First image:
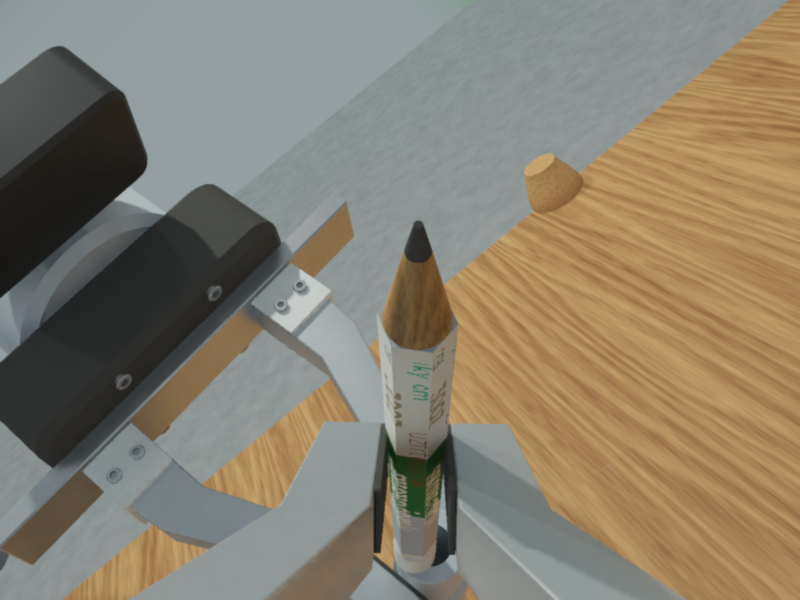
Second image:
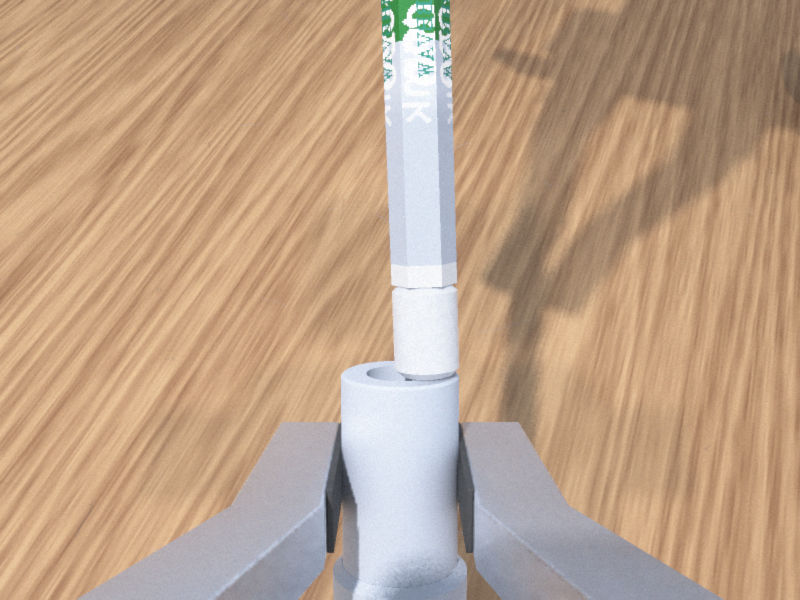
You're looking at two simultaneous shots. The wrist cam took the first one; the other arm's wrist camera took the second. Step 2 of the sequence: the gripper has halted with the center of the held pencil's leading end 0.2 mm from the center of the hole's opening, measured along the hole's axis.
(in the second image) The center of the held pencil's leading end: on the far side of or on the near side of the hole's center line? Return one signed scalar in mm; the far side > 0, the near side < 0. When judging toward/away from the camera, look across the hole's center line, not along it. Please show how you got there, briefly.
The second image: leading end at (427, 374), hole at (399, 373)
The first image: leading end at (414, 553), hole at (430, 544)
Let g be the gap along the axis, d the offset away from the second image's camera, and s the offset to the right in the second image
s ≈ 4.0 mm
In the second image it looks -0.1 mm out along the axis: 0.97 g + 0.23 d = -0.1
In the first image it looks -3.7 mm across the axis (right is positive): 0.76 d - 0.65 s = -3.7
Solving: g = 0.2 mm, d = -1.4 mm
Final answer: -1.4

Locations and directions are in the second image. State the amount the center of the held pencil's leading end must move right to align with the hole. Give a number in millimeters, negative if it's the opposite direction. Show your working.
Leading end at (427, 374), hole at (399, 373)
Gap along the axis ≈ 0.2 mm
Pushed straight in, it lands at (427, 375)
Its miss has a component of 27.2 px right
Scale that way ≈ 6.84 px/mm
Offset = 27.2 / 6.84 = 4.0 mm
Final answer: -4.0

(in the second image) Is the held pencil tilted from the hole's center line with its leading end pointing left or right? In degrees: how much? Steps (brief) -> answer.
Leading end at (427, 374)
30 mm back along its center line: (420, 164)
If it were straight, that would be at (428, 164)
The difference has a component of 7.6 px left
At about 7.15 px/mm, that's 7.6 / 7.15 = 1.1 mm
Its tail end leans asin(1.1 / 30) = 2° that way, so its leading end points right
Final answer: 2° right

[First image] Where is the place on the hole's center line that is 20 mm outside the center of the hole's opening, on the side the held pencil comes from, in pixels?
(430, 524)

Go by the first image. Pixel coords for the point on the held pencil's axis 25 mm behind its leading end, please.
(415, 525)

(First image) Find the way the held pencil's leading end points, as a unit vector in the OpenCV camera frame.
[0.01, 0.50, 0.87]

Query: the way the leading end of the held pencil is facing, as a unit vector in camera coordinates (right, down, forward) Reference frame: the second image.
[0.04, 0.99, 0.14]

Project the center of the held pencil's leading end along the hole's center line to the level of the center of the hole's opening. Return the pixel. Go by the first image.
(414, 553)

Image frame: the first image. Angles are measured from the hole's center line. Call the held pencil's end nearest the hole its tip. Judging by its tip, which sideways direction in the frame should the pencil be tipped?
Right

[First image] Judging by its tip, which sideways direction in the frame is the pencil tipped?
Left
